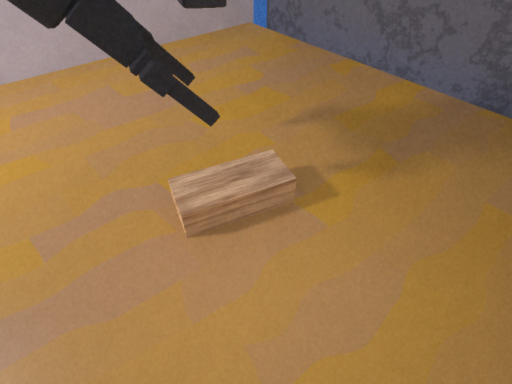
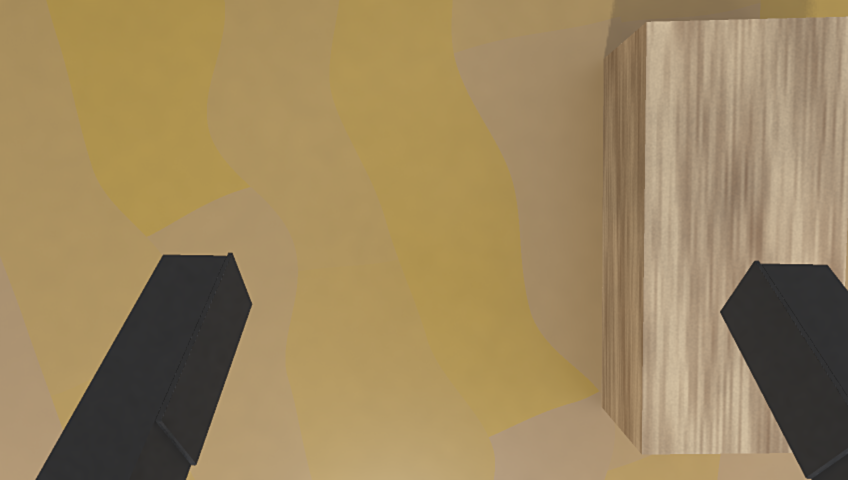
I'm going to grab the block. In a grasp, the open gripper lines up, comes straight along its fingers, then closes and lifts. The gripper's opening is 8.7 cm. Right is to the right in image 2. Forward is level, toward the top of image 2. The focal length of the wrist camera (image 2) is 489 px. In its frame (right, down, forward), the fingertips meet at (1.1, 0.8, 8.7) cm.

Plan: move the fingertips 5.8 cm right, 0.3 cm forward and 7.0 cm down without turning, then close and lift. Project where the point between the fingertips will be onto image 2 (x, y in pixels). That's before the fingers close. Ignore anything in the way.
(646, 240)

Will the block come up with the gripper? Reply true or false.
false
